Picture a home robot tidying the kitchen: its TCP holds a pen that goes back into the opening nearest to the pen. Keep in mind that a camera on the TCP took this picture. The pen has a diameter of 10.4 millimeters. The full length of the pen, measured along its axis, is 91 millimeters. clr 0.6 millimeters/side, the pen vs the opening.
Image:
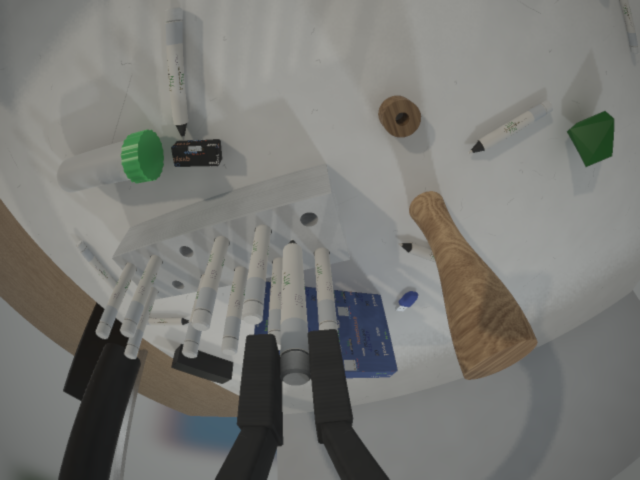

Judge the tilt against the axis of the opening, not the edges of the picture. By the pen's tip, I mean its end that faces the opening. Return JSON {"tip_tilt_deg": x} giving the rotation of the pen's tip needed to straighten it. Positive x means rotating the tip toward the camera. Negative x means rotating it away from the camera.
{"tip_tilt_deg": 12}

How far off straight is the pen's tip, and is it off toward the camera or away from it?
12°, away from the camera

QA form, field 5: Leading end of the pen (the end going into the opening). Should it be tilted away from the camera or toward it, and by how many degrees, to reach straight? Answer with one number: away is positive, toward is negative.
-12°

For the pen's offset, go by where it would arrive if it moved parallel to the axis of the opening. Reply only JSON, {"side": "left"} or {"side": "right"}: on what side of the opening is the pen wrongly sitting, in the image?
{"side": "left"}

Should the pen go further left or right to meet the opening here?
right
